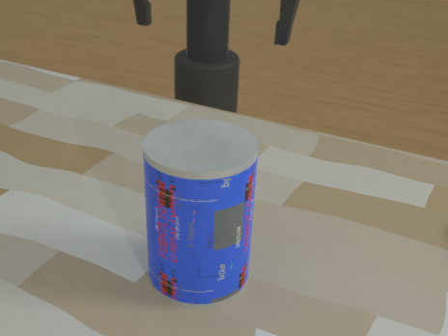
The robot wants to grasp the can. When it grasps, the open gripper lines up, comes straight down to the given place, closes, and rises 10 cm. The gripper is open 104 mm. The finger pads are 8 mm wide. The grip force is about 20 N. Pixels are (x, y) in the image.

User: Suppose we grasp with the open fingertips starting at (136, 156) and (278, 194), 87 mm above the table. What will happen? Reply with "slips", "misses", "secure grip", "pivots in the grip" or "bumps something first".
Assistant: secure grip
